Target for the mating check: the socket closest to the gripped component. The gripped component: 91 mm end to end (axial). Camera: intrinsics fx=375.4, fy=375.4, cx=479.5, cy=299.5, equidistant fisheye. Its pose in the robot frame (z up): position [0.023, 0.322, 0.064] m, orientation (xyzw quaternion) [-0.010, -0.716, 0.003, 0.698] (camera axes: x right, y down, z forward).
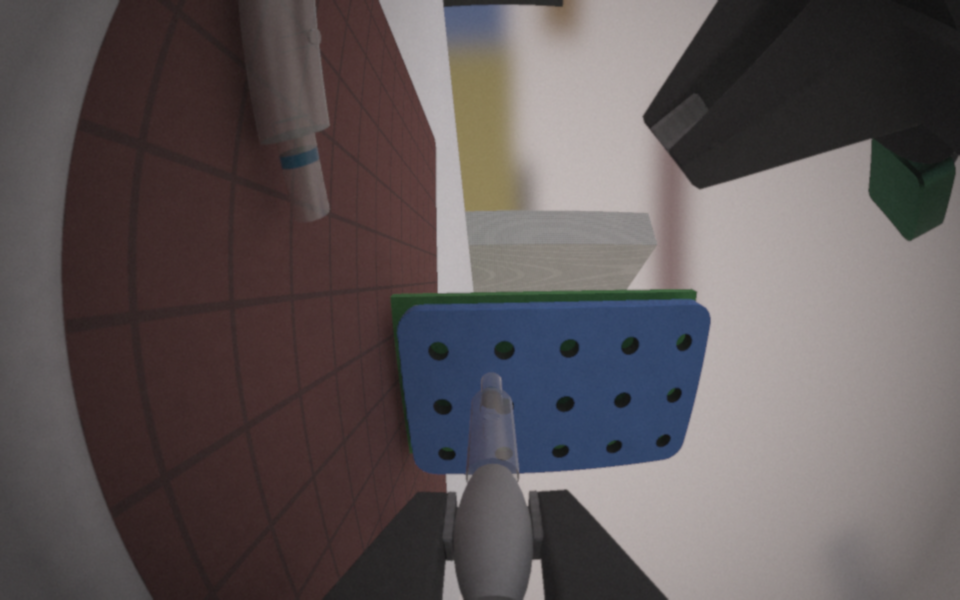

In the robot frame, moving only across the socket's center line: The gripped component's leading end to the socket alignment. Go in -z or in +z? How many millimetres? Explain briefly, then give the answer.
Move right ≈ 5.8 mm, along [0.01, -0.04, 1.00]
Move away from the camera ≈ -6.0 mm, along [-0.27, 0.96, 0.04]
z: 5.8 × 1.0 + -6.0 × 0.04 = 5.6 mm
=> +z, 5.6 mm
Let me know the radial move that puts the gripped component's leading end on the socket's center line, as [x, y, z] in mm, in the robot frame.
[1.7, -6.0, 5.6]
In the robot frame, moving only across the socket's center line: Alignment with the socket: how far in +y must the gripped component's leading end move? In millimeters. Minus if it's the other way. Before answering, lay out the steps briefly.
Move right ≈ 5.8 mm, along [0.01, -0.04, 1.00]
Move away from the camera ≈ -6.0 mm, along [-0.27, 0.96, 0.04]
y: 5.8 × -0.04 + -6.0 × 0.96 = -6.0 mm
=> -6.0
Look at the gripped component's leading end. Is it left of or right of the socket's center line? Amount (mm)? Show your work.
Leading end at [491, 380], socket at [504, 350]
Gap along the axis ≈ 14.4 mm
Pushed straight in, it lands at [490, 364]
Its miss has a component of 14.2 px left
Scale that way ≈ 2.43 px/mm
Offset = 14.2 / 2.43 = 5.8 mm
=> left, 5.8 mm
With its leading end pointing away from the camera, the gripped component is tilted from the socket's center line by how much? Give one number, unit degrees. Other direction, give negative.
0
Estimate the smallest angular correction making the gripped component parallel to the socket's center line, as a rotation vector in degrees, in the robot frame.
[0, 0, 0]
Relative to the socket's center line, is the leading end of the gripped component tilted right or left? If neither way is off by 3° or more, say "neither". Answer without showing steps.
neither
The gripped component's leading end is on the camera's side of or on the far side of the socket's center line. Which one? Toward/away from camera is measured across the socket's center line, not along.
far side
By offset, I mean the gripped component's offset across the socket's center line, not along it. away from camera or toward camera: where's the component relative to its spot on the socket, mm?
away from camera, 6.0 mm
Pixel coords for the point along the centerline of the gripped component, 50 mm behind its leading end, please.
[492, 468]
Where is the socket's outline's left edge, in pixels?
[493, 351]
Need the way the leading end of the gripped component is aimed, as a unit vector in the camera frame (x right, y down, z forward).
[0.02, -0.28, 0.96]
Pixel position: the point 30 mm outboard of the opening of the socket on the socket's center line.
[507, 386]
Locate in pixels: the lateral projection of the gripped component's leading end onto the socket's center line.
[505, 365]
